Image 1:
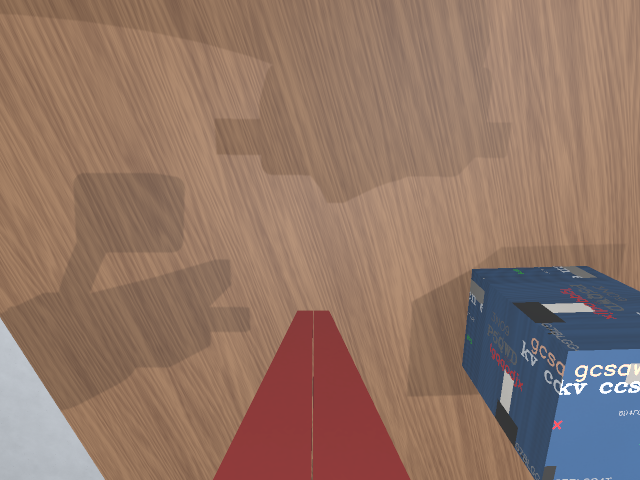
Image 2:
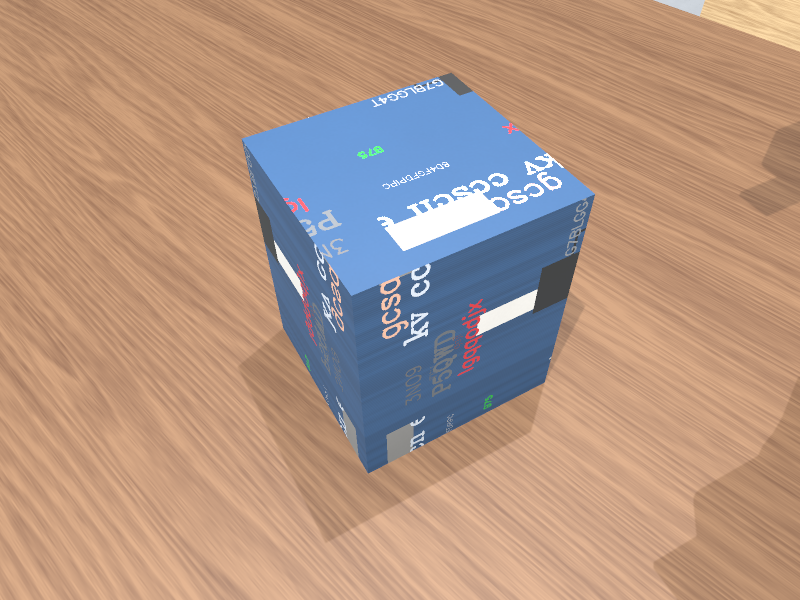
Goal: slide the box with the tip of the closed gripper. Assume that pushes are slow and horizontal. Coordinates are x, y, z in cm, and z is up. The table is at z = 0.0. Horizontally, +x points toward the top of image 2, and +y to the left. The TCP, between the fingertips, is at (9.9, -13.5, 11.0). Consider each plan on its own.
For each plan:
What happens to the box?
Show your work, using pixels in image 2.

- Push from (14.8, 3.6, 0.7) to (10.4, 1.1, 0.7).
Center of mass: (409, 273)
Path: (326, 228) to (388, 312)
The line of the push goes through the center of mass.
That leaves almost no lever to turn it.
Answer: It slides along with almost no turn.

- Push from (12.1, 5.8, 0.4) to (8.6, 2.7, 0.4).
Center of mass: (409, 273)
Path: (263, 283) to (341, 359)
Looking along the push, its line passes 2.1 cm right of the center of mass.
Pushing on the right turns it counterclockwise.
Answer: It slides, and turns counterclockwise by about 15° (seen from above).

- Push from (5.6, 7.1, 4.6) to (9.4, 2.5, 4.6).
Center of mass: (409, 273)
Path: (157, 355) to (338, 252)
Looking along the push, its line passes 1.6 cm left of the center of mass.
Pushing on the left turns it clockwise.
Answer: It slides, and turns clockwise by about 10° (seen from above).

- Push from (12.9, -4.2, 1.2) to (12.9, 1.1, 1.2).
Center of mass: (409, 273)
Path: (531, 251) to (388, 251)
Looking along the push, its line passes 3.9 cm right of the center of mass.
Pushing on the right turns it counterclockwise.
Answer: It slides, and turns counterclockwise by about 40° (seen from above).

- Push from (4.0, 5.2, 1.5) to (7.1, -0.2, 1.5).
Center of mass: (409, 273)
Path: (242, 466) to (428, 377)
Looking along the push, its line passes 2.0 cm right of the center of mass.
Pushing on the right turns it counterclockwise.
Answer: It slides, and turns counterclockwise by about 25° (seen from above).

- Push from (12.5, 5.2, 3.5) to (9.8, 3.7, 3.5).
Center of mass: (409, 273)
Path: (268, 213) to (304, 268)
Looking along the push, its line passes 2.5 cm right of the center of mass.
Pushing on the right turns it counterclockwise.
Answer: It slides, and turns counterclockwise by about 10° (seen from above).

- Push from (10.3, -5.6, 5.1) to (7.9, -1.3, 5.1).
Center of mass: (409, 273)
Path: (607, 220) to (470, 279)
Looking along the push, its line passes 1.9 cm left of the center of mass.
Pushing on the left turns it clockwise.
Answer: It slides, and turns clockwise by about 20° (seen from above).

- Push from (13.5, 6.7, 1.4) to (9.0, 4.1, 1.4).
Center of mass: (409, 273)
Path: (242, 239) to (298, 332)
Looking along the push, its line passes 3.3 cm right of the center of mass.
Pushing on the right turns it counterclockwise.
Answer: It slides, and turns counterclockwise by about 20° (seen from above).
